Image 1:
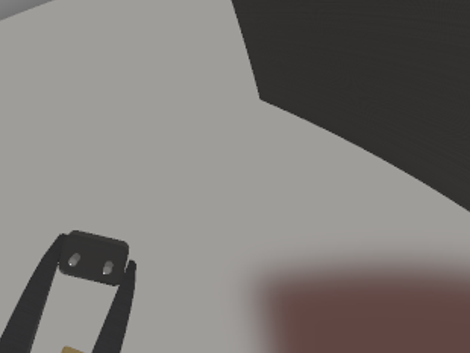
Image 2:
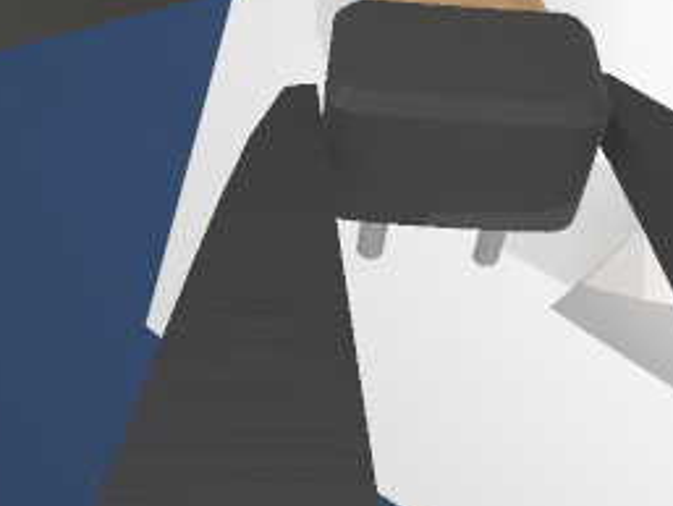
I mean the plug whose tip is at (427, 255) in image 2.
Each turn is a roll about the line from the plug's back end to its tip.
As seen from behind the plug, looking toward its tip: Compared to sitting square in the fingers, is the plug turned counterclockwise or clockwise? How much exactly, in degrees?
clockwise, 8.0°

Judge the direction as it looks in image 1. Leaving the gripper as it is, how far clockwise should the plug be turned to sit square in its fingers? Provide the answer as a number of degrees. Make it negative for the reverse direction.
8.0
